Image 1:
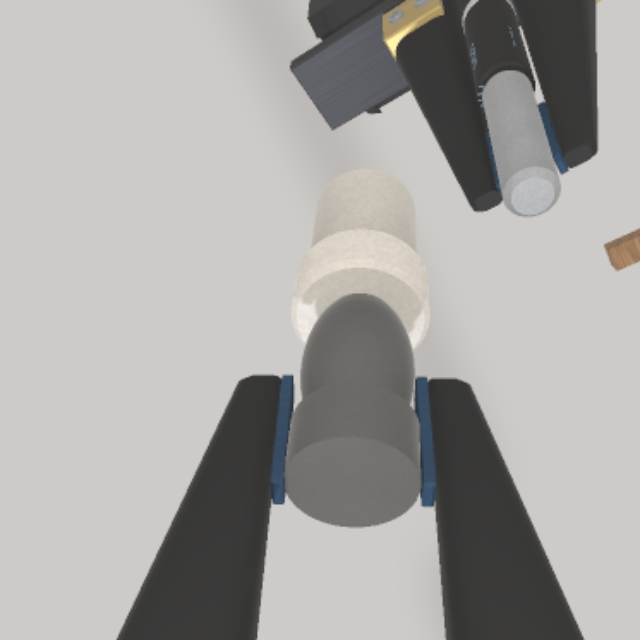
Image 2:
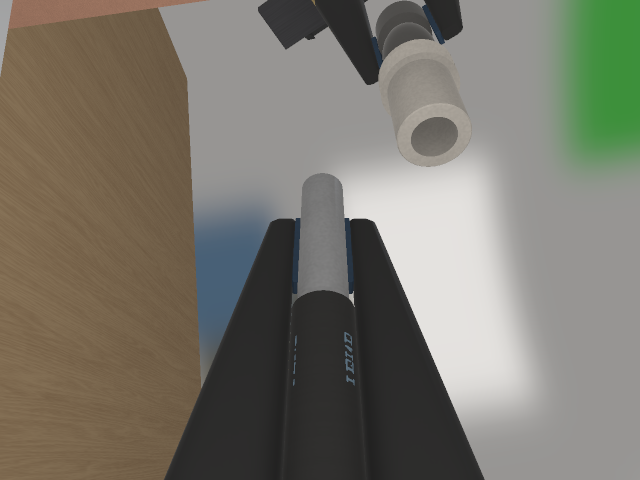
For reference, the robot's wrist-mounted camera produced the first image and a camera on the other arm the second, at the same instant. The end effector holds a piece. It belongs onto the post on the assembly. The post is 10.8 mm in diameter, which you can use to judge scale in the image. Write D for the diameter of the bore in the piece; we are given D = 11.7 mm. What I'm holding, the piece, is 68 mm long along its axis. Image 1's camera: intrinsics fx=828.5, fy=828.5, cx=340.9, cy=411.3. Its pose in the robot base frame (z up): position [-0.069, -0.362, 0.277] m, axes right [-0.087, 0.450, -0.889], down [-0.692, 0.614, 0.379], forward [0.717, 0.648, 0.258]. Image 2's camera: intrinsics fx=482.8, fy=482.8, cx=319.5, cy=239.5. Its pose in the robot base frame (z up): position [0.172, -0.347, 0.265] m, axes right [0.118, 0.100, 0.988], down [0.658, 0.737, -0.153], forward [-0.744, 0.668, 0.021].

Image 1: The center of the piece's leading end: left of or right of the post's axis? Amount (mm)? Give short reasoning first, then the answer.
Leading end at (365, 213), post at (532, 196)
Gap along the axis ≈ 1.5 mm
Pushed straight on, it lands at (365, 209)
Its miss has a component of 167.4 px left
Scale that way ≈ 5.37 px/mm
Offset = 167.4 / 5.37 = 31.2 mm
=> 31.2 mm left
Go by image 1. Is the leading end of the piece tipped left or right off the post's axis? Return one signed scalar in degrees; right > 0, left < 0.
1
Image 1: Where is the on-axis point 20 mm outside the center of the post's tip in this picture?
(548, 261)
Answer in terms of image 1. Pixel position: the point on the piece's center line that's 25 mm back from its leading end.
(361, 291)
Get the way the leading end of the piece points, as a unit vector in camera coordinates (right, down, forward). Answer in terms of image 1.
[0.05, -0.69, 0.72]
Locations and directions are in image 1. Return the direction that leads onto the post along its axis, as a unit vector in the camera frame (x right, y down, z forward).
[0.02, -0.73, 0.68]
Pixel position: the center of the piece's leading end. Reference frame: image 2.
(434, 137)
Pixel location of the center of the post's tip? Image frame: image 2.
(322, 186)
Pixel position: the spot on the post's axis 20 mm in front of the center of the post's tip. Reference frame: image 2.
(322, 147)
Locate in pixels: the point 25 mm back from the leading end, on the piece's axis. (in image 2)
(419, 88)
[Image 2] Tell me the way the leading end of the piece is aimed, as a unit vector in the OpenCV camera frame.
[0.00, 0.71, -0.70]
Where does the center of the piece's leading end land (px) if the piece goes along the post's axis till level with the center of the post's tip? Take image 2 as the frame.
(435, 140)
